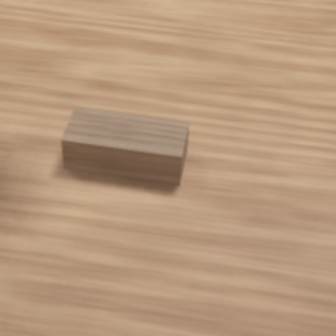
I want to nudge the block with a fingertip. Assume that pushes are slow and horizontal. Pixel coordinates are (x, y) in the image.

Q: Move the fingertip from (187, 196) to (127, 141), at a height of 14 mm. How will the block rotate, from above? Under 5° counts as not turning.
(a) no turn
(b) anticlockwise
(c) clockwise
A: b
